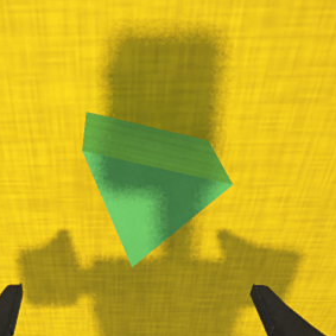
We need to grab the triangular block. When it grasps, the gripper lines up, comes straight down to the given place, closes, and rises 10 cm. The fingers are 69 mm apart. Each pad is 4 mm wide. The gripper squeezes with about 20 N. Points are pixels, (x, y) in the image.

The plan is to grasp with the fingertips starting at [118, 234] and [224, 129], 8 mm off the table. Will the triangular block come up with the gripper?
Yes.
